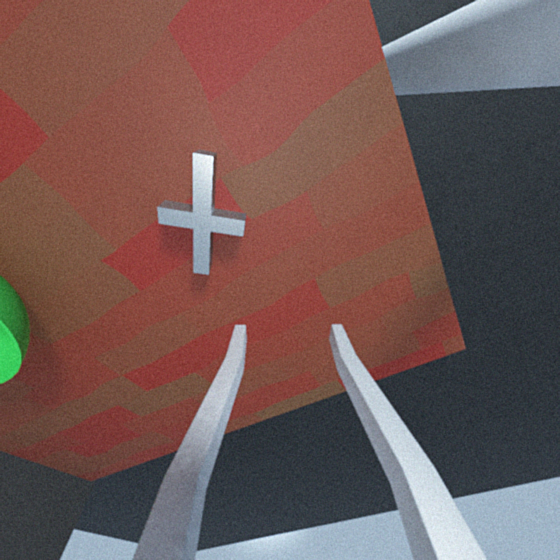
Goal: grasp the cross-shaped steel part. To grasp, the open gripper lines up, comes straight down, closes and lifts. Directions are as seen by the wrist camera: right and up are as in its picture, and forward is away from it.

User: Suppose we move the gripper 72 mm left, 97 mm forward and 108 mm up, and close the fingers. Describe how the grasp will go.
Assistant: It's held firmly, and lifts cleanly.
